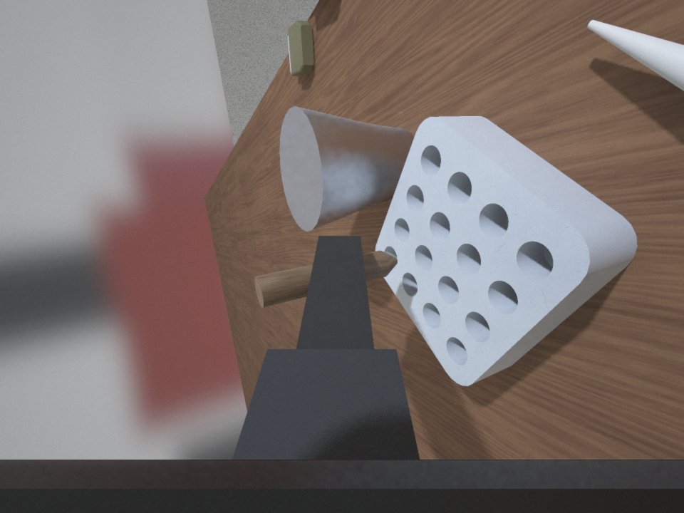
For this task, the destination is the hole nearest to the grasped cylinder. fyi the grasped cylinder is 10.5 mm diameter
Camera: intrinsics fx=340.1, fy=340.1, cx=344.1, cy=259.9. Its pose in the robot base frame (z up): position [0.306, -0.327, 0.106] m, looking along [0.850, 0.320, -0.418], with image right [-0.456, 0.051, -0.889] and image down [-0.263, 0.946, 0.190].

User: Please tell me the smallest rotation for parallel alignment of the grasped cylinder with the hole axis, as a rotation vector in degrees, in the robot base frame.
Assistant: [0, 0, 0]

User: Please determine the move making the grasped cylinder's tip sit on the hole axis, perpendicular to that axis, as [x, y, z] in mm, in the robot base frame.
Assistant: [-3.5, 0.2, 0.0]

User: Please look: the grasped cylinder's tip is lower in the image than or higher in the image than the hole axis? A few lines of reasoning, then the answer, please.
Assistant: Tip at (395, 260), hole at (423, 258)
Gap along the axis ≈ 11.0 mm
Pushed straight in, it lands at (417, 255)
Its miss has a component of 3.9 px toward the top of the picture
Scale that way ≈ 2.48 px/mm
Offset = 3.9 / 2.48 = 1.6 mm
So: Higher

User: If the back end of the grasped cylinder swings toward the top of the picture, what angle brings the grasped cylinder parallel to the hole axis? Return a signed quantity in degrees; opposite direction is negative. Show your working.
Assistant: Tip at (395, 260)
50 mm back along its center line: (271, 289)
If it were straight, that would be at (271, 289)
The difference has a component of 0.0 px toward the bottom of the picture
At about 3.01 px/mm, that's 0.0 / 3.01 = 0.0 mm
Its back end leans asin(0.0 / 50) = 0° that way
So: 0

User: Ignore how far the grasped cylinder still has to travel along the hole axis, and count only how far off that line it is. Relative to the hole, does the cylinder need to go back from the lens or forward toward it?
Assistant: Forward toward the lens, 3.2 mm.

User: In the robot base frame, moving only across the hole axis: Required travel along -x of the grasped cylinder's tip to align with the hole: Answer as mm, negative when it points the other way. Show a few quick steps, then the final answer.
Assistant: Move toward the bottom of the picture ≈ 1.6 mm, along [-0.39, 0.92, 0.00]
Move to the far side ≈ -3.2 mm, along [0.92, 0.39, 0.00]
x: 1.6 × -0.39 + -3.2 × 0.92 = -3.6 mm
So: 3.6
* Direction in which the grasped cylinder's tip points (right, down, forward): [0.89, -0.19, 0.42]
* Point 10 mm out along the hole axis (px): (402, 263)
